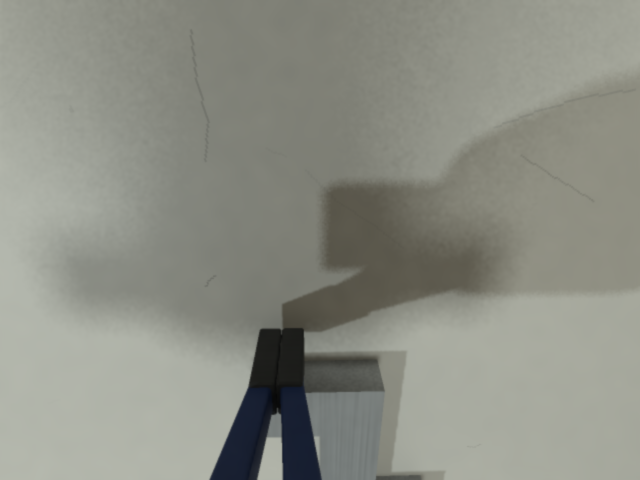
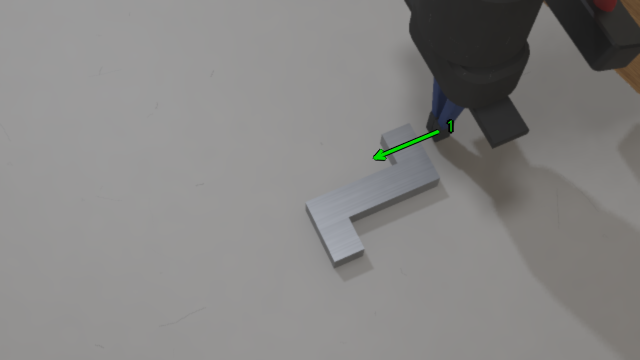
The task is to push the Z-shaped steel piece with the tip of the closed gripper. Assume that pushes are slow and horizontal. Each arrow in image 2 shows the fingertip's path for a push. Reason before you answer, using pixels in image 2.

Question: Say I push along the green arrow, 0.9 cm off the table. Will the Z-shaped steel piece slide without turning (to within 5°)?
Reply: Center of mass: (372, 194)
Path: (437, 131) to (375, 157)
Looking along the push, its line passes 2.3 cm right of the center of mass.
Pushing on the right turns it counterclockwise.
Answer: No.
